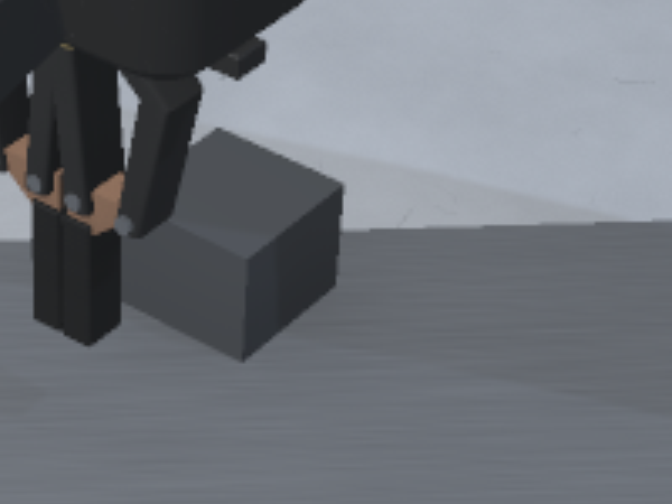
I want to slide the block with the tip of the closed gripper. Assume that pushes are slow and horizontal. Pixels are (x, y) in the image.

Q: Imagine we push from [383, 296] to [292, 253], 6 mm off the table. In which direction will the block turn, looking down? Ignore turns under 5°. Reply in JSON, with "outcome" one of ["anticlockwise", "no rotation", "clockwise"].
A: {"outcome": "anticlockwise"}
